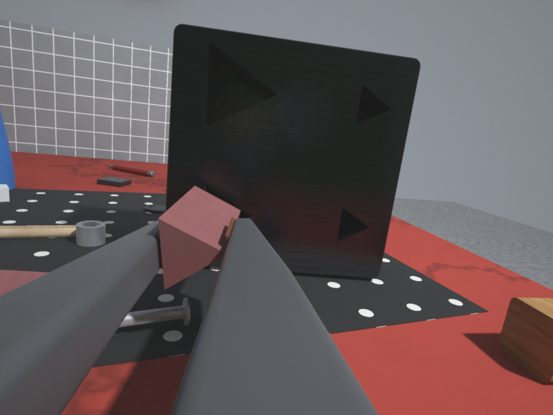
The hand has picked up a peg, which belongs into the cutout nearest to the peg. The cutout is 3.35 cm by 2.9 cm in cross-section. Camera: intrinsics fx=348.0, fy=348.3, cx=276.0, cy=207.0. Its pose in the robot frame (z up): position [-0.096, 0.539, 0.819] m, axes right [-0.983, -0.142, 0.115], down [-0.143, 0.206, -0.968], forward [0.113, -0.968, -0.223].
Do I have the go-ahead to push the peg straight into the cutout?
Not yet. Swing the peg's tail end 3 deg to the right, pivoting on its tip. Roll it 7 deg clockwise, as seen from its tail end. Shift the peg 3.7 mm to the right and 5.7 mm toward the bottom of the picture. Then guide it straight in.
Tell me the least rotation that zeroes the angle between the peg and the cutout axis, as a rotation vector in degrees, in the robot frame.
[1, 0, 3]
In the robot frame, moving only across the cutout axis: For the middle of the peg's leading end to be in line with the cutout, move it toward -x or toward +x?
-x
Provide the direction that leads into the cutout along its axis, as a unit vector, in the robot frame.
[0.23, -0.97, 0.00]
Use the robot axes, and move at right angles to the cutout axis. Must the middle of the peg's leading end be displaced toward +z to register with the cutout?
No
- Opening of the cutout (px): [219, 214]
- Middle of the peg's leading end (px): [211, 210]
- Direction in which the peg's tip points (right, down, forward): [-0.03, -0.24, 0.97]
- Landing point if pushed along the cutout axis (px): [213, 205]
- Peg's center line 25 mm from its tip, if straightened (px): [206, 222]
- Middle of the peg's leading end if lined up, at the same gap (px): [218, 219]
